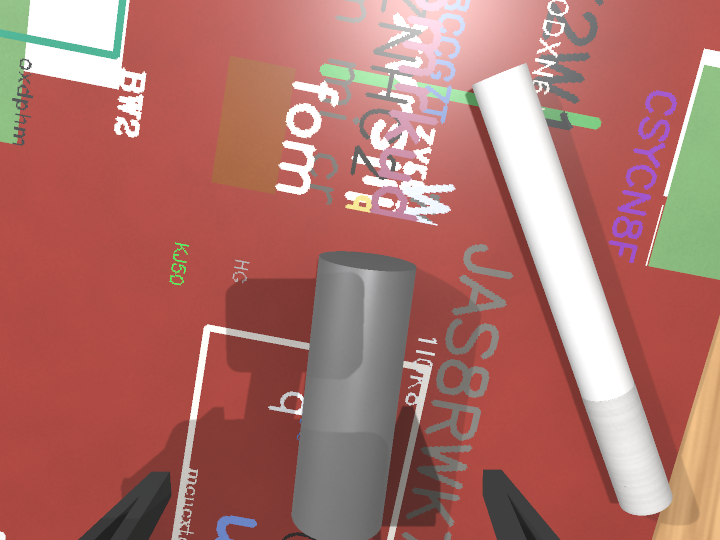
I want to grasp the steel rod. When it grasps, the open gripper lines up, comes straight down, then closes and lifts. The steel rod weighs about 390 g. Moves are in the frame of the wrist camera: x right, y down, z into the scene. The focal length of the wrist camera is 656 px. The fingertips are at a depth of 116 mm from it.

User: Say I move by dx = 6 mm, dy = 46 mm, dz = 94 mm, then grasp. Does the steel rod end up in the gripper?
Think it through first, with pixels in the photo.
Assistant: Open fingertips: [275, 529] and [447, 529]
Their height above the table: 9 mm
Way in: clear.
Between the pads: nothing. They close 3 mm to the side of it.
Answer: No

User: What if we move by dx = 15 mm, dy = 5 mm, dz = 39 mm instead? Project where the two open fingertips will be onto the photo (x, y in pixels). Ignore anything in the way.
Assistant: [279, 451] and [513, 450]

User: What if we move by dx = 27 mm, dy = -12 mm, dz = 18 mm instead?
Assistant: [329, 397] and [598, 395]

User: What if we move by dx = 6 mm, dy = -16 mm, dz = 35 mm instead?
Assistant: [238, 364] and [478, 362]

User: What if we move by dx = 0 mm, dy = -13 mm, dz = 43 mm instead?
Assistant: [222, 373] and [449, 372]

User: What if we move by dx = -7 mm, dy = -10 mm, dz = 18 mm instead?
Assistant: [161, 404] and [431, 402]

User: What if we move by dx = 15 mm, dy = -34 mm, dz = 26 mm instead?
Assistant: [275, 289] and [531, 287]

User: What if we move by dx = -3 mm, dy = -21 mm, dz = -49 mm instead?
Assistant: [3, 430] and [546, 427]

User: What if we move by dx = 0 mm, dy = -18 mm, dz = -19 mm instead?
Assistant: [129, 403] and [504, 400]
